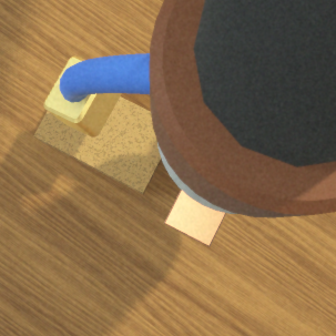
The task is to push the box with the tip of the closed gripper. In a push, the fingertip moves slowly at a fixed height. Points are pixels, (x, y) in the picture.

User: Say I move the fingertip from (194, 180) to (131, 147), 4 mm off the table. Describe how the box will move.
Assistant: It slides along with almost no turn.
